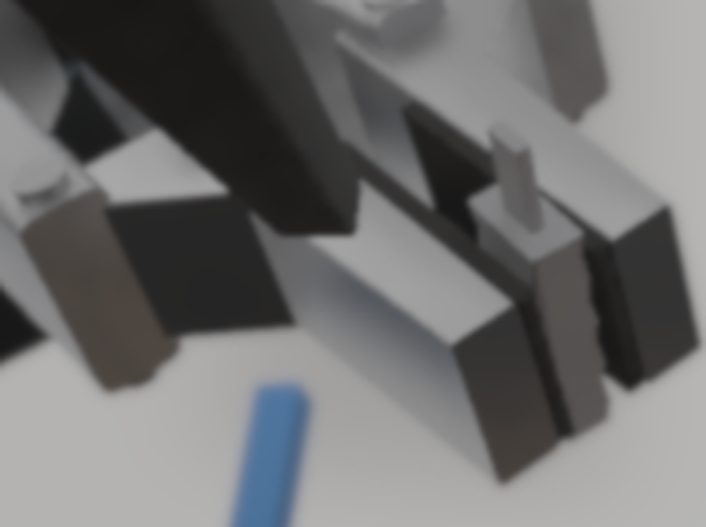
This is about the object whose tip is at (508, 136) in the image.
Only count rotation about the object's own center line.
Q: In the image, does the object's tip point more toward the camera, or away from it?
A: Toward
